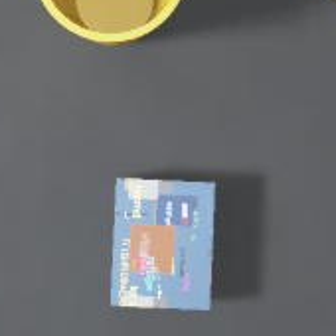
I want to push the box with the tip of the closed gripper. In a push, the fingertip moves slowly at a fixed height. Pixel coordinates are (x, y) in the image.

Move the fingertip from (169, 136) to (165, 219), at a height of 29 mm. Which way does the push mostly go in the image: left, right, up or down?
down

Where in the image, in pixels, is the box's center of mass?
(161, 241)

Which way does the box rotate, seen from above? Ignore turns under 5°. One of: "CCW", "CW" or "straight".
straight
